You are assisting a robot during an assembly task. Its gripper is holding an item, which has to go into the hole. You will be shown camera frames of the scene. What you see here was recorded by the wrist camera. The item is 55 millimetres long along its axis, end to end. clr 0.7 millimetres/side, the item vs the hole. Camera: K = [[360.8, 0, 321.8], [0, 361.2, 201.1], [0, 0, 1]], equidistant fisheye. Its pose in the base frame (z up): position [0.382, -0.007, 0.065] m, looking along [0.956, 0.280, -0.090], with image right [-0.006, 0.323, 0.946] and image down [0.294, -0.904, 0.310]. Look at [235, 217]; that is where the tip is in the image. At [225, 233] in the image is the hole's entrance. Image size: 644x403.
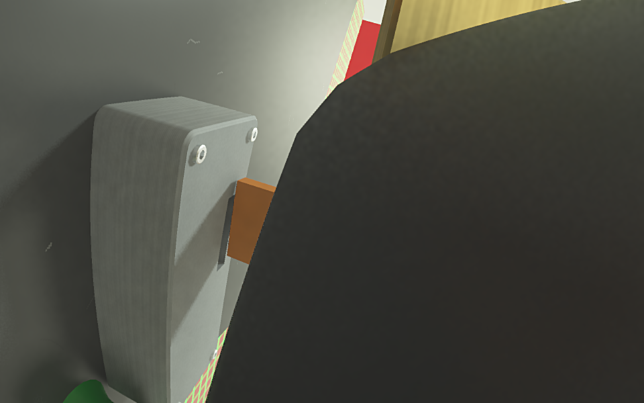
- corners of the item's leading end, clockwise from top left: [236, 180], [244, 177], [233, 249], [226, 255]
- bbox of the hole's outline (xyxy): [216, 192, 236, 272]
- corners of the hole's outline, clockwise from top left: [228, 198], [236, 192], [224, 263], [216, 272]
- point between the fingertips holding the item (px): [334, 245]
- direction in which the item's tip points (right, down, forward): [-0.93, -0.29, 0.20]
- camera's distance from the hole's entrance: 11.9 cm
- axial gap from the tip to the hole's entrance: 2 mm
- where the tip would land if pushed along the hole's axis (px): [229, 215]
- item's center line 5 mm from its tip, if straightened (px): [249, 222]
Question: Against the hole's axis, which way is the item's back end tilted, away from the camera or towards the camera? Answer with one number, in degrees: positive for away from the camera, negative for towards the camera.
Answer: -7
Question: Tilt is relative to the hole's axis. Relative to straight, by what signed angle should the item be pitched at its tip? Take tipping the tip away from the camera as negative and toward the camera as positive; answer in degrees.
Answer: +7°
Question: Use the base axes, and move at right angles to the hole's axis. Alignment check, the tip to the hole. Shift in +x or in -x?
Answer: +x
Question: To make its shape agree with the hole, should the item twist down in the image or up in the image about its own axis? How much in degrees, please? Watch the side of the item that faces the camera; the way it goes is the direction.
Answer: down, 1 degree
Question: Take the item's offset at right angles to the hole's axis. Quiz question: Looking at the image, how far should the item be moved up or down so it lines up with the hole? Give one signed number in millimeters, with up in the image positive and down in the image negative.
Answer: -6 mm
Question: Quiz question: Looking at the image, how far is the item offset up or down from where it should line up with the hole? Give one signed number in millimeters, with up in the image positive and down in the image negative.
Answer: +6 mm
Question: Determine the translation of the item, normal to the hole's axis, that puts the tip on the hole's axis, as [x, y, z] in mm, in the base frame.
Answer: [3.8, -5.5, 0.0]
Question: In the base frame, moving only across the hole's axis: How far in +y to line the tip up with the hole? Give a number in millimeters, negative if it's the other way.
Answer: -6
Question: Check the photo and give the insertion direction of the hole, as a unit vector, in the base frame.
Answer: [0.00, 0.00, -1.00]
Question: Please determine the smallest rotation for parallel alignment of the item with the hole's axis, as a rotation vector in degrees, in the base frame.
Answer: [-1, 6, 0]
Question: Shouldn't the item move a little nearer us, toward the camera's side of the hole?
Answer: No
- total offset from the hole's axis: 7 mm
